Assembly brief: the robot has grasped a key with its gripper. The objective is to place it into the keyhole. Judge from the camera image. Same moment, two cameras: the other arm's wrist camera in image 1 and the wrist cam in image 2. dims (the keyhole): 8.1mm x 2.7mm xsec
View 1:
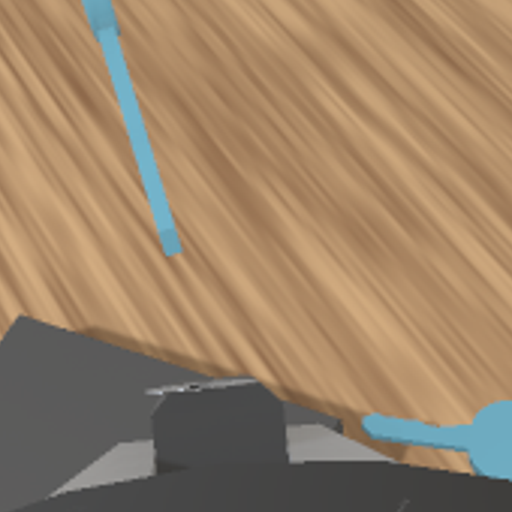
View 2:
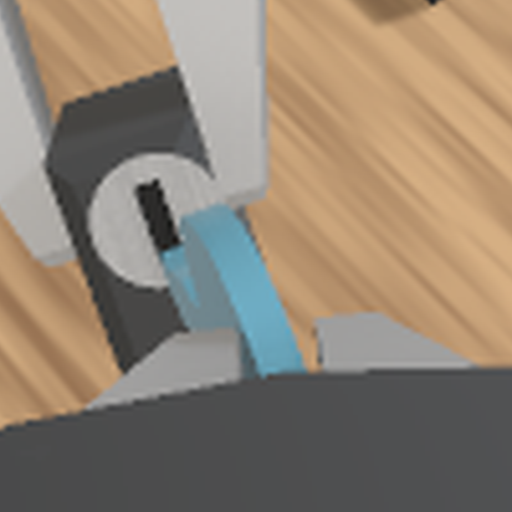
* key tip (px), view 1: (174, 254)
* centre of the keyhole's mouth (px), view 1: (201, 386)
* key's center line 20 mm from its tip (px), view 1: (125, 94)
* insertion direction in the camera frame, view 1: [0.10, 0.99, 0.01]
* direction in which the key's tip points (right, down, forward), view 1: [0.29, 0.96, 0.05]
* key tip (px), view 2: (177, 276)
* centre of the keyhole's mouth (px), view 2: (159, 221)
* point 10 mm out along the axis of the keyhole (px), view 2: (156, 247)
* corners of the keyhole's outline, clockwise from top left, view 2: (132, 187), (158, 178), (186, 254), (160, 263)
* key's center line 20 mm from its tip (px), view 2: (215, 320)
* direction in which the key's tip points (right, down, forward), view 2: [-0.23, -0.13, 0.96]
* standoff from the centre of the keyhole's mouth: 16.2 mm
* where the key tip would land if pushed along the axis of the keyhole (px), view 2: (180, 231)
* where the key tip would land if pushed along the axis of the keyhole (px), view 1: (187, 386)
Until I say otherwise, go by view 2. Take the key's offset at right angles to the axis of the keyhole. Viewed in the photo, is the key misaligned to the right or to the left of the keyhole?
Right
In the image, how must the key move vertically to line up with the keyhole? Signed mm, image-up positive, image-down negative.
+1.0 mm
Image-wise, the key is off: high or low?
Low
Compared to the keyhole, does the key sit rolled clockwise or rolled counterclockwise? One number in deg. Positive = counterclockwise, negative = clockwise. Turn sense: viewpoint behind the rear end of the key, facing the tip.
-1
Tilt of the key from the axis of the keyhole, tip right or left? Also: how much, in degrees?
10 degrees left
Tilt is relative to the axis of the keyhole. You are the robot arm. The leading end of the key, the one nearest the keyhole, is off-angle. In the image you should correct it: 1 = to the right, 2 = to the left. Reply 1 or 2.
1
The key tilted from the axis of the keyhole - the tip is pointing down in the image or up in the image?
down
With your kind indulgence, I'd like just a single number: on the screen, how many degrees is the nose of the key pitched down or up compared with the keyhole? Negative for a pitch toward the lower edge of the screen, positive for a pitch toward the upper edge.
-5°
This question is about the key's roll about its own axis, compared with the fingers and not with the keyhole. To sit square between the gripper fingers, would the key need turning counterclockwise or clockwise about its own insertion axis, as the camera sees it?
Clockwise
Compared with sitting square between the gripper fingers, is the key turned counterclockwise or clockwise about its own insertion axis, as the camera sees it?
Counterclockwise
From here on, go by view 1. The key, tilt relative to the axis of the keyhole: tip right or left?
right
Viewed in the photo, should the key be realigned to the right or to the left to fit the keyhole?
Right
